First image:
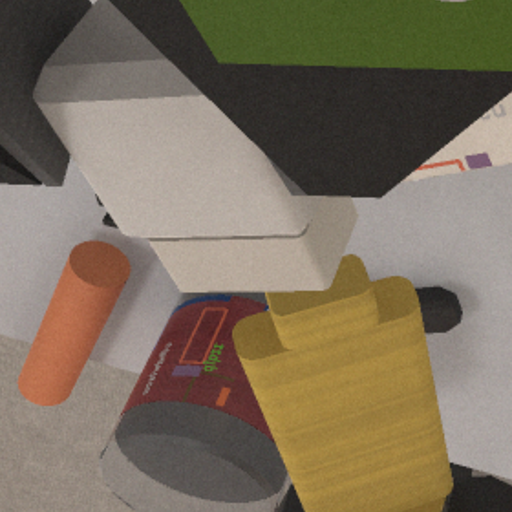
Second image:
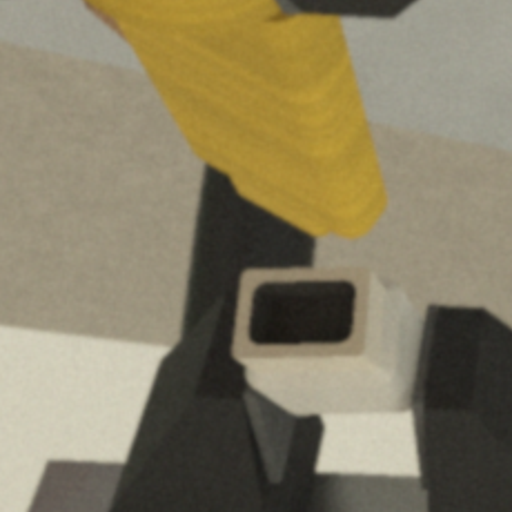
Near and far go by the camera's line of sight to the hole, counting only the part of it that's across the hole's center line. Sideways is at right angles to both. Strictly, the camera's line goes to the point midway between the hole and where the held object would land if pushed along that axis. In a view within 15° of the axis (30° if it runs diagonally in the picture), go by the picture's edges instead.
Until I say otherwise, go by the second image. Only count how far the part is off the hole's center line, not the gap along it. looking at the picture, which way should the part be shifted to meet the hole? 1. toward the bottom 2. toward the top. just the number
1

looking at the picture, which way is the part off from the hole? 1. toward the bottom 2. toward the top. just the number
2

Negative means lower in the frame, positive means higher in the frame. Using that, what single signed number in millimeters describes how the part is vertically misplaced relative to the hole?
+9.2 mm

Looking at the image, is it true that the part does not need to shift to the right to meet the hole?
Yes

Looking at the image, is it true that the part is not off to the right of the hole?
No

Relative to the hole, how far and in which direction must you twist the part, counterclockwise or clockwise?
Twist it 29° counterclockwise.

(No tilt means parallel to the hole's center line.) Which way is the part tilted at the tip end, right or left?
Left

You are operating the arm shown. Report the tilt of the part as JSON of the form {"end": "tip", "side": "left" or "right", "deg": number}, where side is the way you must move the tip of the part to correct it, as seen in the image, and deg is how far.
{"end": "tip", "side": "right", "deg": 8}
